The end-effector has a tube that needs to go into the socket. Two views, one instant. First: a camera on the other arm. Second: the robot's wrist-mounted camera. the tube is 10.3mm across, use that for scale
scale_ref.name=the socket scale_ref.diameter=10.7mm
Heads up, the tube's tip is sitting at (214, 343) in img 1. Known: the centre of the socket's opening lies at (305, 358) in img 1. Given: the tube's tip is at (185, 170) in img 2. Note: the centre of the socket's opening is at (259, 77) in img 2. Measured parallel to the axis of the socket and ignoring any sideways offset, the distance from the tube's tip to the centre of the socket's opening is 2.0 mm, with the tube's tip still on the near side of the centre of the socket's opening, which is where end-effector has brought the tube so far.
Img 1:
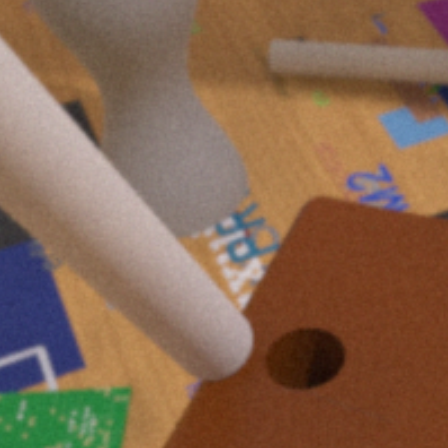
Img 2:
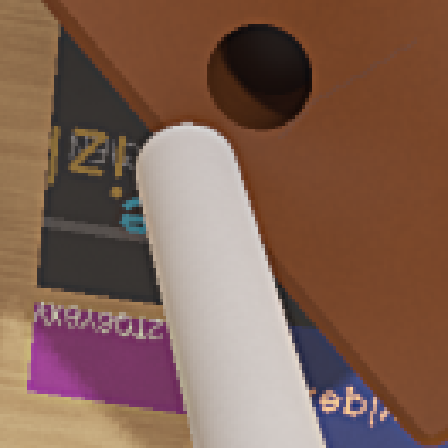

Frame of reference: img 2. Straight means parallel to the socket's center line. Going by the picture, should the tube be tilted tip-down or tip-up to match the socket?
tip-down

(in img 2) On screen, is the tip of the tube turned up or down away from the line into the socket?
up

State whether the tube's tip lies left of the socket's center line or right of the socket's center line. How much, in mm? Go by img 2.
left, 8 mm

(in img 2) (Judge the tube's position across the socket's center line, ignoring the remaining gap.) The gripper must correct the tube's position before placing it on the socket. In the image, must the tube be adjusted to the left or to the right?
To the right

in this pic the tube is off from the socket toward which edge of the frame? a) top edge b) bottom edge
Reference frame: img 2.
b

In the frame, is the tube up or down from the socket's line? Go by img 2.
It's down from the line in the frame.

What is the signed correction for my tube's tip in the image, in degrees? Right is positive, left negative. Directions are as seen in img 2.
13°

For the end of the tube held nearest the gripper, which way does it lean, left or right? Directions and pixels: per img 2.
right
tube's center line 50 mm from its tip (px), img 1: (29, 156)
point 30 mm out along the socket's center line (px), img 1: (270, 186)
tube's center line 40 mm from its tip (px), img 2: (246, 397)
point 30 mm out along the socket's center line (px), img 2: (233, 130)
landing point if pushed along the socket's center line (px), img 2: (188, 166)
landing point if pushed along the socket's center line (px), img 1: (217, 353)
